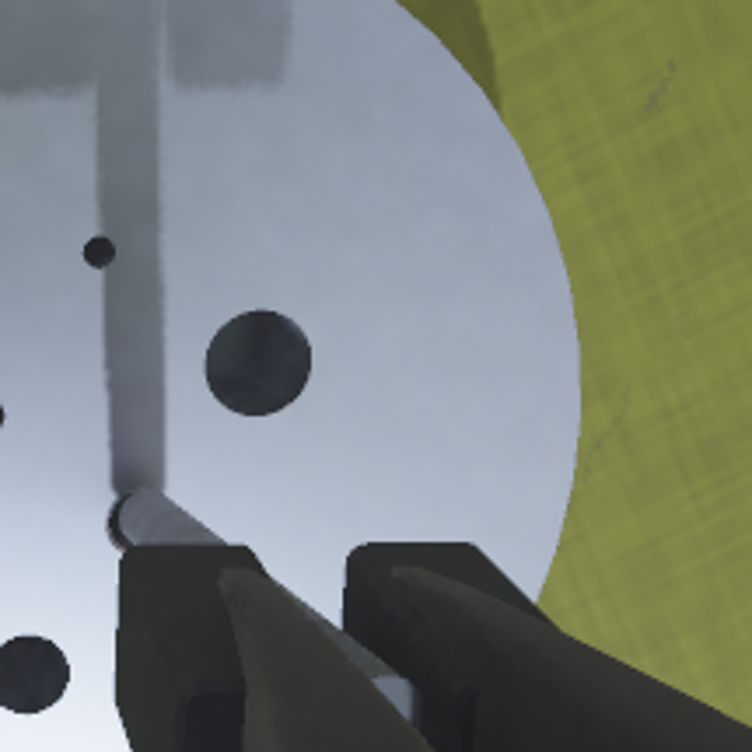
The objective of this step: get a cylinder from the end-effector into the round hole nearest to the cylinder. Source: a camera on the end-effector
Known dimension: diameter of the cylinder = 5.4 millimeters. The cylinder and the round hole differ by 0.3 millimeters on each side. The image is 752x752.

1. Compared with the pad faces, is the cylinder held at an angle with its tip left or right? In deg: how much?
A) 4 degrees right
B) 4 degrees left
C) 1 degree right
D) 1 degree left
B
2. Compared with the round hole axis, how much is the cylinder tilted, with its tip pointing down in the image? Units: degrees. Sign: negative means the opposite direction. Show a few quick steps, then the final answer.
Tip at (147, 517)
10 mm back along its center line: (172, 538)
If it were straight, that would be at (166, 546)
The difference has a component of 7.2 px up in the image
At about 10.66 px/mm, that's 7.2 / 10.66 = 0.7 mm
Its rear end leans asin(0.7 / 10) = 4° that way, so its tip points down in the image
Final answer: 4
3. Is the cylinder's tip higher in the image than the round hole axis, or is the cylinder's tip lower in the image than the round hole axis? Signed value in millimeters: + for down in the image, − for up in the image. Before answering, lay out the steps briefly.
Tip at (147, 517), round hole at (140, 522)
Gap along the axis ≈ 3.5 mm
Pushed straight in, it lands at (141, 508)
Its miss has a component of 14.2 px up in the image
Scale that way ≈ 9.94 px/mm
Offset = 14.2 / 9.94 = 1.4 mm
Final answer: -1.4
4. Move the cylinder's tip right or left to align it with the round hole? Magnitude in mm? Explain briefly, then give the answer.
Tip at (147, 517), round hole at (140, 522)
Gap along the axis ≈ 3.5 mm
Pushed straight in, it lands at (141, 508)
Its miss has a component of 0.4 px right
Scale that way ≈ 10.23 px/mm
Offset = 0.4 / 10.23 = 0.0 mm
Final answer: 0.0 mm
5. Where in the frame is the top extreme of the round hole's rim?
(141, 492)
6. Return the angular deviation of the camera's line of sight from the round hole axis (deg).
18 degrees
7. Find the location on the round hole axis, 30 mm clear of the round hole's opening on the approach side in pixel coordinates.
(202, 616)
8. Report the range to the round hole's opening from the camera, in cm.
18.7 cm
